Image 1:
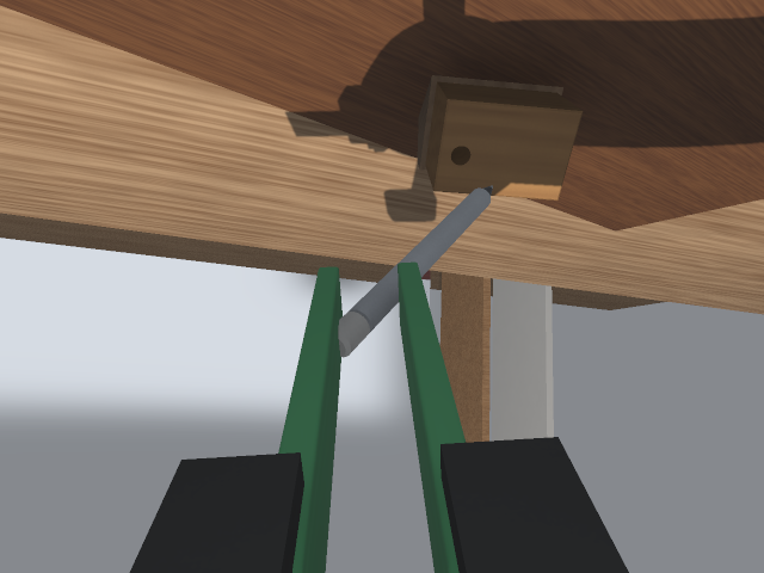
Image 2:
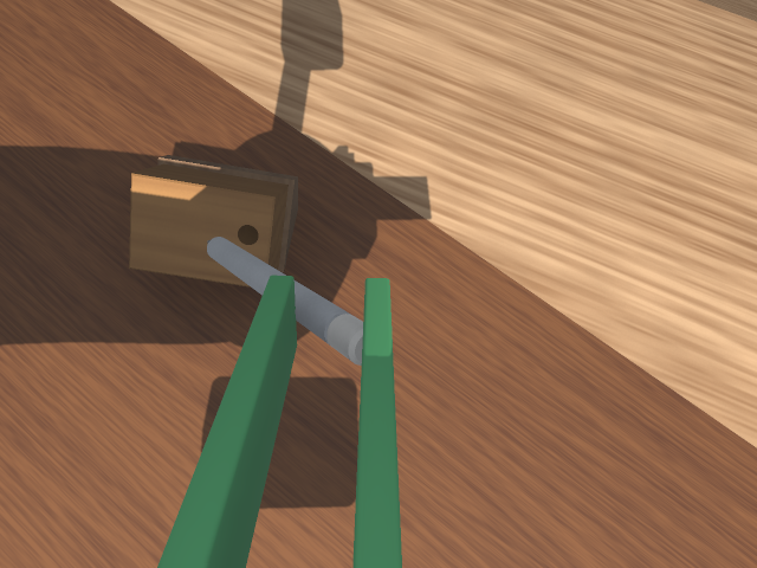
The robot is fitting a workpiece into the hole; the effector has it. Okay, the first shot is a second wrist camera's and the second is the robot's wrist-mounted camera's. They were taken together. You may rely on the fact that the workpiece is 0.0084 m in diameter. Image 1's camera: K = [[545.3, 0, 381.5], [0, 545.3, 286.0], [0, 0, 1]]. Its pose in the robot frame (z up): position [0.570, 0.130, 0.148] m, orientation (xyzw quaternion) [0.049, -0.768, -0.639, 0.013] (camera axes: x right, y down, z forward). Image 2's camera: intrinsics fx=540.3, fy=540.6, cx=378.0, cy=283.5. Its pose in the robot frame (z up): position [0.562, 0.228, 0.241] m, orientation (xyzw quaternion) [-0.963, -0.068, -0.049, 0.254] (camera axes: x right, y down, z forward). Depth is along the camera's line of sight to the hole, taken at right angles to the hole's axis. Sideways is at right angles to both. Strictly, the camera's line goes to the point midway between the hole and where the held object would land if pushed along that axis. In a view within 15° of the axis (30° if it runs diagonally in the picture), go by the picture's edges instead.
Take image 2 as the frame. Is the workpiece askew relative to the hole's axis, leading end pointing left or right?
Left
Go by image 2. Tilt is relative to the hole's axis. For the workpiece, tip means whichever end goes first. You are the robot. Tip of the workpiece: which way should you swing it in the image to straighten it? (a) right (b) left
a
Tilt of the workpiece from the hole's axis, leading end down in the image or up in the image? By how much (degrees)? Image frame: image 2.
Down, 1 degree
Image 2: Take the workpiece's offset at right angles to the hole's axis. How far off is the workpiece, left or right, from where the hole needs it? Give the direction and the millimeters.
8 mm left
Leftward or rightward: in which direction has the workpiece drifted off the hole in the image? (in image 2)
Leftward
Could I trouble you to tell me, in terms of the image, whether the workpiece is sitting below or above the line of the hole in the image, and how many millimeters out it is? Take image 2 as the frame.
Above, 4 mm
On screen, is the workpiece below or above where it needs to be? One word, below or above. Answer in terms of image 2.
above
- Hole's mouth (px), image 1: [460, 155]
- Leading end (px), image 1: [492, 186]
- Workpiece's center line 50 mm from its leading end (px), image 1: [439, 239]
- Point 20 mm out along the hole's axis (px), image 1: [468, 171]
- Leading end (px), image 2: [208, 241]
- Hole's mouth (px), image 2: [248, 235]
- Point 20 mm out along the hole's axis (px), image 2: [236, 246]
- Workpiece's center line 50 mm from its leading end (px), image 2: [256, 273]
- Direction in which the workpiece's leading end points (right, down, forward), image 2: [-0.54, -0.26, 0.80]
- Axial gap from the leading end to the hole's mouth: 28 mm
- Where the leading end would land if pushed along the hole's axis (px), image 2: [227, 225]
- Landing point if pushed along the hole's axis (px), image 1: [479, 163]
